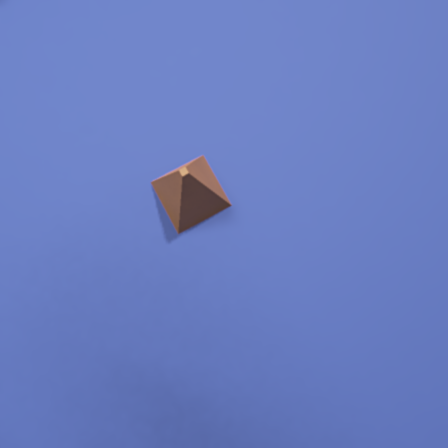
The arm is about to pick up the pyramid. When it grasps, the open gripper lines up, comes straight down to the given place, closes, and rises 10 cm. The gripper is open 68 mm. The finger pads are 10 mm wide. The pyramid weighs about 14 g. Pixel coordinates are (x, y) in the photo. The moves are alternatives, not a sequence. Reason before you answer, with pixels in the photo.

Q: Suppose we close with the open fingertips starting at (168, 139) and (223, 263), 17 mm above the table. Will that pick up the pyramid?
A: Way in: clear.
The fingers overlap it by 22 mm from their tips.
Width at the pads: 19 mm
Once gripped, the pads press on it about 20° from head-on.
Weight: about 14 g
Center of mass: (189, 188), 0 mm horizontally from the middle of where it's gripped
The pads can hold that.
Answer: Yes.

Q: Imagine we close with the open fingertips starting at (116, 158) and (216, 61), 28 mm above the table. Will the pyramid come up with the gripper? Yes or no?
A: Way in: clear.
Between the pads: nothing. They close 18 mm to the side of it.
Answer: No

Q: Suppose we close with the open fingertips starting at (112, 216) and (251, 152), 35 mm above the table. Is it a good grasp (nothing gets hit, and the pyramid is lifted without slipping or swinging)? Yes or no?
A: Way in: clear.
The fingers overlap it by 5 mm from their tips.
Width at the pads: 6 mm
Once gripped, the pads press on it about 20° from head-on.
Weight: about 14 g
Center of mass: (189, 188), 1 mm horizontally from the middle of where it's gripped
The pads can hold that.
Answer: Yes

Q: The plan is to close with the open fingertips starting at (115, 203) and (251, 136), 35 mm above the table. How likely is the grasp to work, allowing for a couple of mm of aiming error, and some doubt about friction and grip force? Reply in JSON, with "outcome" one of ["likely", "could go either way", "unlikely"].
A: Way in: clear.
The fingers overlap it by 5 mm from their tips.
Width at the pads: 6 mm
Once gripped, the pads press on it about 20° from head-on.
Weight: about 14 g
Center of mass: (189, 188), 0 mm horizontally from the middle of where it's gripped
The pads can hold that.
Answer: {"outcome": "likely"}

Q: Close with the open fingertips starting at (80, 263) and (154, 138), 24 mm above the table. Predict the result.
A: Way in: clear.
Between the pads: nothing. They close 9 mm to the side of it.
Answer: The fingers miss it, and close on air.
